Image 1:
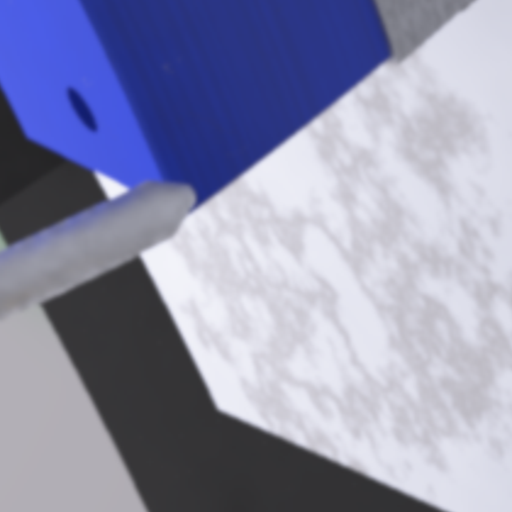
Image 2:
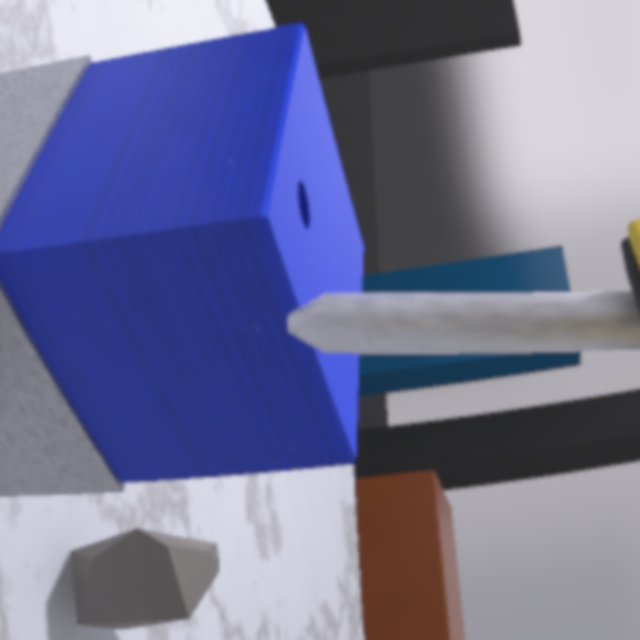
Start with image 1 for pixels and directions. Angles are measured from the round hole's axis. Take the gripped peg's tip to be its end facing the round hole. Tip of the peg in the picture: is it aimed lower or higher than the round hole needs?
lower
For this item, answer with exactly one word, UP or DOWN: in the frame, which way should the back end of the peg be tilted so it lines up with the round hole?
DOWN
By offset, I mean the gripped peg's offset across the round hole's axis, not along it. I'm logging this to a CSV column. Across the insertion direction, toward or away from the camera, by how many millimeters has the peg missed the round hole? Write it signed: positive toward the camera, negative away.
31
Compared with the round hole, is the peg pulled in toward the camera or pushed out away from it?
Pulled in
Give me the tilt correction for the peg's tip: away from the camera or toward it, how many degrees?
Toward the camera, 5°
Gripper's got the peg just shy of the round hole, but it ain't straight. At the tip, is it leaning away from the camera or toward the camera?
Away
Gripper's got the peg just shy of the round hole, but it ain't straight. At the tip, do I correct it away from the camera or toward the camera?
Toward
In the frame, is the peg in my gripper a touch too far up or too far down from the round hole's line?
down
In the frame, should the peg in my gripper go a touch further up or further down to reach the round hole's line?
up
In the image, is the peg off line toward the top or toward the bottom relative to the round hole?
Toward the bottom
